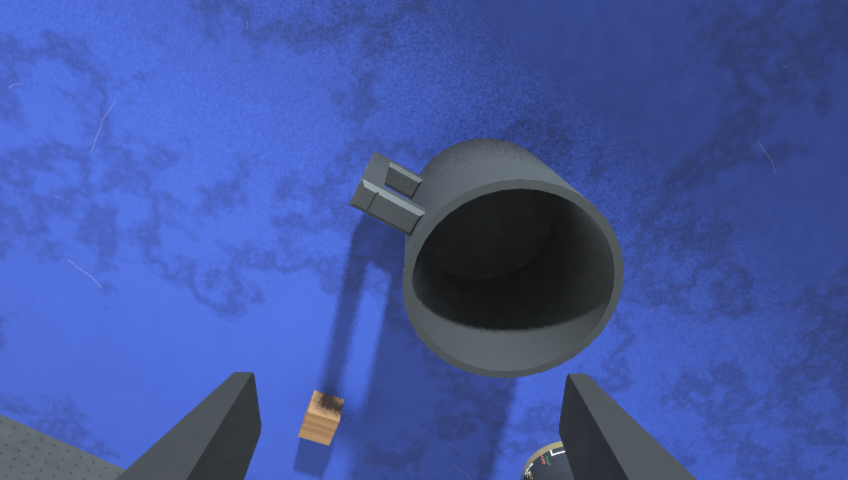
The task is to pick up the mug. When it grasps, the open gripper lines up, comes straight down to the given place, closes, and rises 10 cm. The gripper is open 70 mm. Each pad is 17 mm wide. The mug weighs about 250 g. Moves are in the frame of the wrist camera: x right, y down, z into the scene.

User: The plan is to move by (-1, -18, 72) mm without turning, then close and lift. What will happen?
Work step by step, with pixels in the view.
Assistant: Open fingertips: (321, 287) and (504, 289)
Their height above the table: 97 mm
Way in: clear.
Between the pads: nothing. They close 4 mm short of it.
Answer: The fingers miss it, and close on air.
